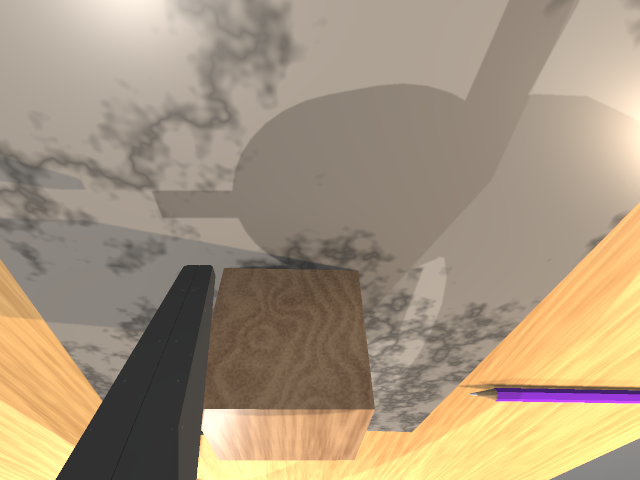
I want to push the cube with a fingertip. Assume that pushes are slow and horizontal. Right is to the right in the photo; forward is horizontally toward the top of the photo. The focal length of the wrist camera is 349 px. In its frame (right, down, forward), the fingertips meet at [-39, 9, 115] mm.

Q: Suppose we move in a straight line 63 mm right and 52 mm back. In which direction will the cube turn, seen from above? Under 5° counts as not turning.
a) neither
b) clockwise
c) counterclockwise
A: b

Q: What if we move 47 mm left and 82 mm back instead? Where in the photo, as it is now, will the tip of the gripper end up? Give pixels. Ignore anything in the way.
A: [145, 379]

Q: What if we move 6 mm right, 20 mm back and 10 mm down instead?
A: [233, 283]
